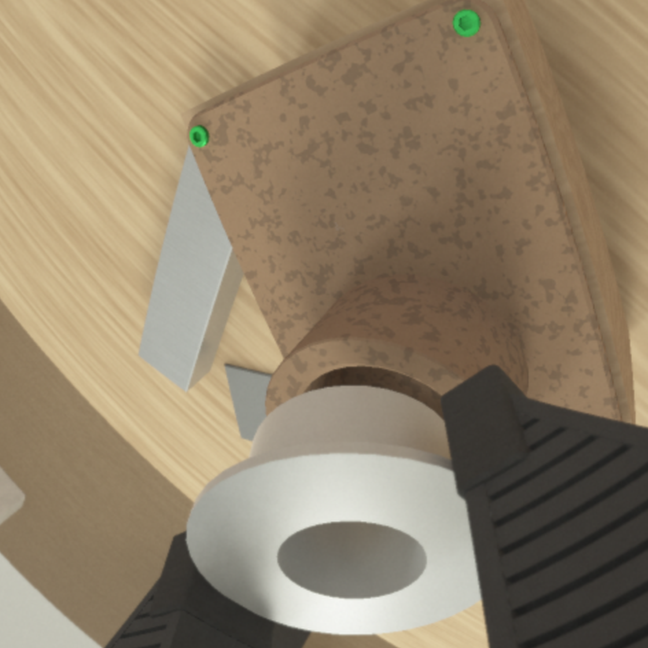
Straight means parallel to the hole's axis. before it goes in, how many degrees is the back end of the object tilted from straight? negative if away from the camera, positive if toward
+8°

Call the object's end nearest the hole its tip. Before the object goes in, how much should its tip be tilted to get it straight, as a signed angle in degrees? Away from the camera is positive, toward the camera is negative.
-8°

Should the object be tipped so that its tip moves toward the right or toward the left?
Its tip should move toward the right.

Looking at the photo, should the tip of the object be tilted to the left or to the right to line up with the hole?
To the right.

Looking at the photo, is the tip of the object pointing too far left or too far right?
It's pointing too far left.

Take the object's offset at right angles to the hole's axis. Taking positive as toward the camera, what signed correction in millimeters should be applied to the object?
-12.8 mm

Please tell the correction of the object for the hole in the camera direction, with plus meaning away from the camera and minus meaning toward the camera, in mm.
+12.8 mm
